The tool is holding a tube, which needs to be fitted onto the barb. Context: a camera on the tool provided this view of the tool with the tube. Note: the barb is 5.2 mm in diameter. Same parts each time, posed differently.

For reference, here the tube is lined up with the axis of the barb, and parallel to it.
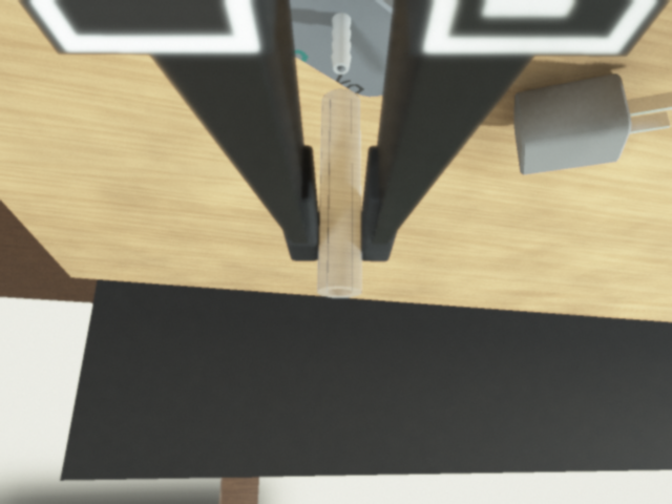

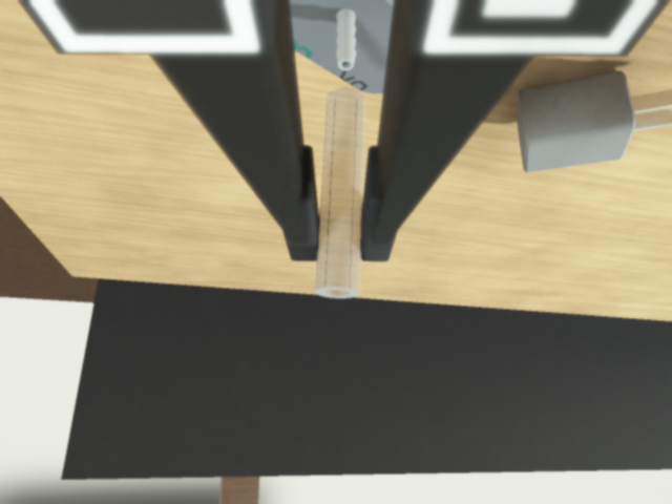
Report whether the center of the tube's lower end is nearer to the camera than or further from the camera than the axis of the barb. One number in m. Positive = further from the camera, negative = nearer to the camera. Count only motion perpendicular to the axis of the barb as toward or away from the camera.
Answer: 0.0000
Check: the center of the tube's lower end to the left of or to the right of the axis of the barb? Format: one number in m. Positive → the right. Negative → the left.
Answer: 0.0000
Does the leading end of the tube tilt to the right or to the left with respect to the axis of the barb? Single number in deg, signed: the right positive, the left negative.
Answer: 2
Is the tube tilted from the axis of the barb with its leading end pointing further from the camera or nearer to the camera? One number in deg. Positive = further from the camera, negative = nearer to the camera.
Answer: -1
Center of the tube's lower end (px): [345, 99]

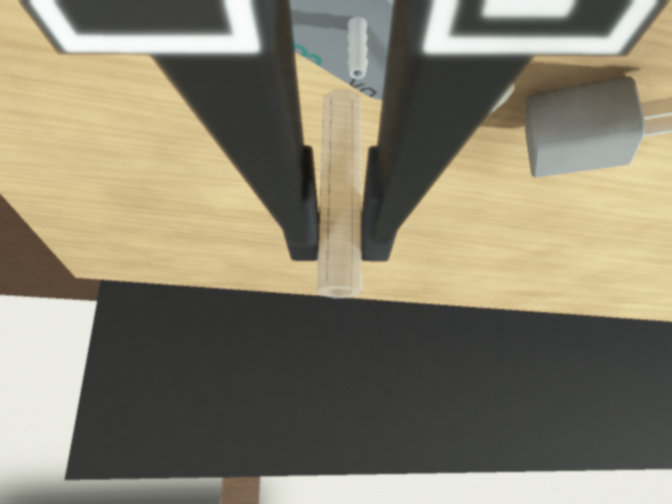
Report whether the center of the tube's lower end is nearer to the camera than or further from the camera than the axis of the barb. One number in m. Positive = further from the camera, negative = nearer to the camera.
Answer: 0.0002
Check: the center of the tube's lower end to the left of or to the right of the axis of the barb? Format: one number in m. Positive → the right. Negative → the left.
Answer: -0.0041
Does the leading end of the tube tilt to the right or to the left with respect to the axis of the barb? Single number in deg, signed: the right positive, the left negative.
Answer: 0
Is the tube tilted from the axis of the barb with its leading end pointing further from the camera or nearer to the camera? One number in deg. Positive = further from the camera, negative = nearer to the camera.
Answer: 0
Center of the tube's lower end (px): [341, 100]
